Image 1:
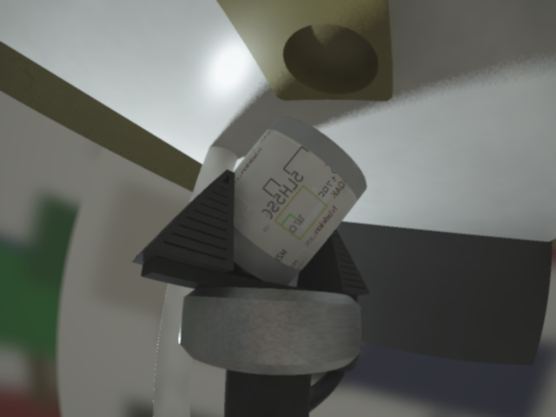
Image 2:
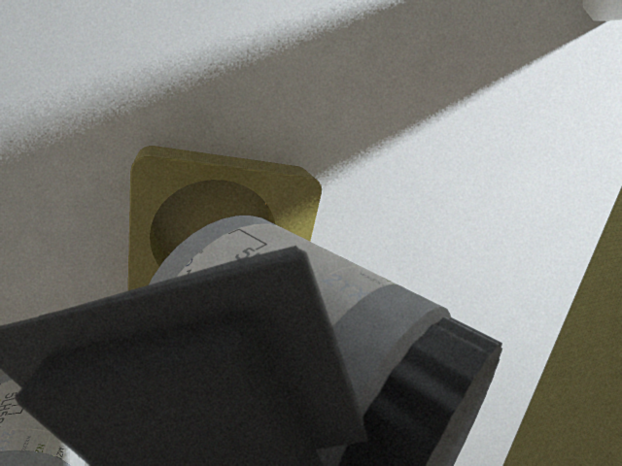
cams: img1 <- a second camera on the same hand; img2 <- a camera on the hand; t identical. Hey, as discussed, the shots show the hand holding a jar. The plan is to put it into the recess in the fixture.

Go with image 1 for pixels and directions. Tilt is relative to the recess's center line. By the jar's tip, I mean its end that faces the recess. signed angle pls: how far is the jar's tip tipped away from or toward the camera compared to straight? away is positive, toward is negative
-13°
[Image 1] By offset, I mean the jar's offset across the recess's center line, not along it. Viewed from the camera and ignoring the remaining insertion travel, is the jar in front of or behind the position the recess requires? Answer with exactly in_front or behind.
behind
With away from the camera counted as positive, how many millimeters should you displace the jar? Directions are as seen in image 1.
-6.8 mm
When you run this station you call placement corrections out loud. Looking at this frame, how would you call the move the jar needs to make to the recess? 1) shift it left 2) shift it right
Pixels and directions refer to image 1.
1
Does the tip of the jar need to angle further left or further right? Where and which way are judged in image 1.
Further left
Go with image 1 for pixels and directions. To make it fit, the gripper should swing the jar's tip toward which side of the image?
Left
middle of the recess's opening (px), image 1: (330, 62)
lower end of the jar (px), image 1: (322, 152)
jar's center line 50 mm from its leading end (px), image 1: (267, 221)
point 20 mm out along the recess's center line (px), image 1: (326, 82)
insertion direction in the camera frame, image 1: [0.24, -0.94, 0.22]
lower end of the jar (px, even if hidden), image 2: (224, 297)
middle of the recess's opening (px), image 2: (216, 238)
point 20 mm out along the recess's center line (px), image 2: (220, 256)
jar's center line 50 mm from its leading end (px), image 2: (329, 377)
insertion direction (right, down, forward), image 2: [-0.31, -0.41, 0.86]
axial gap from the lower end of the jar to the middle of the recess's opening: 68.1 mm
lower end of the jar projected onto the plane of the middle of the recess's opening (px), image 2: (211, 224)
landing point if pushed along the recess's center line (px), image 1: (337, 71)
